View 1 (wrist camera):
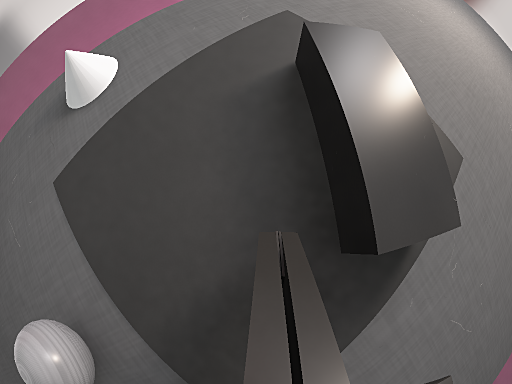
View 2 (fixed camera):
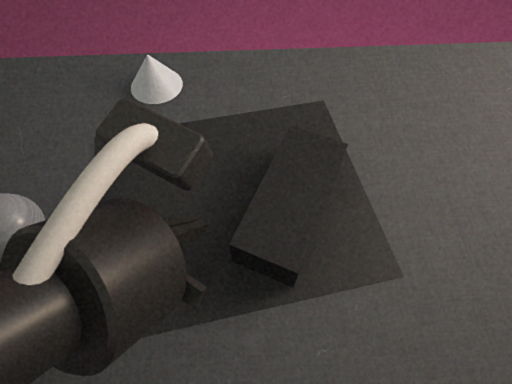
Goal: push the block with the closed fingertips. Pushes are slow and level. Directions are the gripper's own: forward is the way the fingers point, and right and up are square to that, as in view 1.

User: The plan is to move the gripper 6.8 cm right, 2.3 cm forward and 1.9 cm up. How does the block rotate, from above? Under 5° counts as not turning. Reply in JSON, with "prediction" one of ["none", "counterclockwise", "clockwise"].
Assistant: {"prediction": "counterclockwise"}

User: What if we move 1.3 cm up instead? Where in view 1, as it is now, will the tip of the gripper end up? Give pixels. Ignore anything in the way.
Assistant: [280, 214]

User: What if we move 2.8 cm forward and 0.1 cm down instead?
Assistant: [273, 197]

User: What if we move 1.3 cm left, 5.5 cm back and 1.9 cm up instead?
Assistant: [236, 368]

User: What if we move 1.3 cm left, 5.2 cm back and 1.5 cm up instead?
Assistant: [238, 358]

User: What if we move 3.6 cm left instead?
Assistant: [191, 233]
